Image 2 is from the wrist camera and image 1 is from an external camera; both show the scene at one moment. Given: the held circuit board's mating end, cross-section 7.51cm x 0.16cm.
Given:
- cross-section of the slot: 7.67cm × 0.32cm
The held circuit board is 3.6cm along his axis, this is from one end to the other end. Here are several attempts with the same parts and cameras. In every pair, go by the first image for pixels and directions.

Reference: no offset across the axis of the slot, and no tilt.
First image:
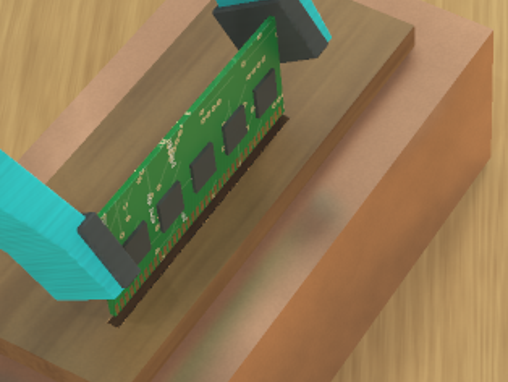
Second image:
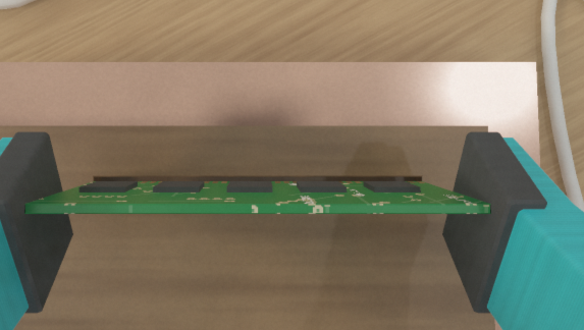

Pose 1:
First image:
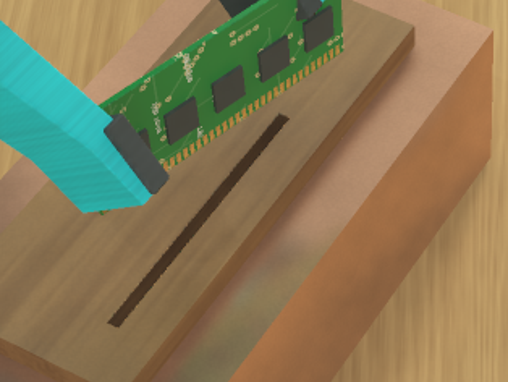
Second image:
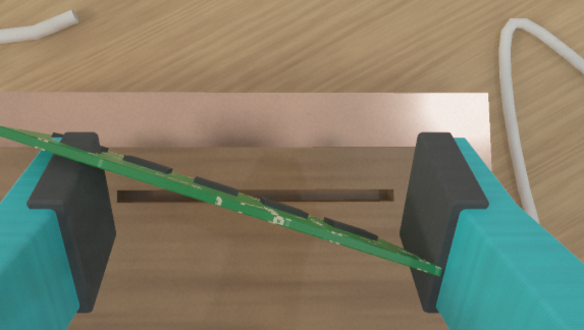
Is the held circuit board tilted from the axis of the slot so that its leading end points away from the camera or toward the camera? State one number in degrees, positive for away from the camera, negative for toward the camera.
3

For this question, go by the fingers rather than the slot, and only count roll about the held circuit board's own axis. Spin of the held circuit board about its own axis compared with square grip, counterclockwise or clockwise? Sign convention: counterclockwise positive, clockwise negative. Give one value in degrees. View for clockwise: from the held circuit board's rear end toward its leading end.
-18

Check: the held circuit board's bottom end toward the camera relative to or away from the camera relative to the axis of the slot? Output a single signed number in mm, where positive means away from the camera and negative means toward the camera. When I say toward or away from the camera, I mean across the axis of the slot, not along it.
4

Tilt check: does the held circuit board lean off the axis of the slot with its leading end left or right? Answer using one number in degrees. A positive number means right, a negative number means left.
0

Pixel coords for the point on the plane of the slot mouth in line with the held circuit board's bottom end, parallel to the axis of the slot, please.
[234, 197]

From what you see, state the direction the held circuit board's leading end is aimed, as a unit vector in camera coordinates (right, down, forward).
[-0.04, 0.61, 0.79]
